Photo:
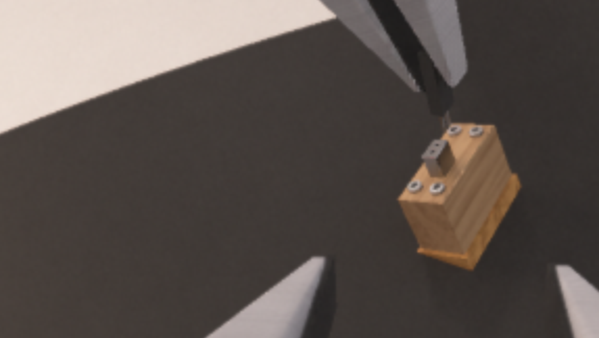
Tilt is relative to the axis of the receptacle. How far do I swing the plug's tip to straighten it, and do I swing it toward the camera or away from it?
6.0°, toward the camera

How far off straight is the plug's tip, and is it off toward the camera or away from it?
6.0°, away from the camera

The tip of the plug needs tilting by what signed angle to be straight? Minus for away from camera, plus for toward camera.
+6.0°

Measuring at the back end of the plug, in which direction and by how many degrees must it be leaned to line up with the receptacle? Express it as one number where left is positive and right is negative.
+7.7°

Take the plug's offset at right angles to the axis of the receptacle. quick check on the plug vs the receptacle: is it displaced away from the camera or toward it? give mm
toward the camera, 4.3 mm

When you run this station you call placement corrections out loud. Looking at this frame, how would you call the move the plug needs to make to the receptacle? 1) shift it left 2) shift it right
1
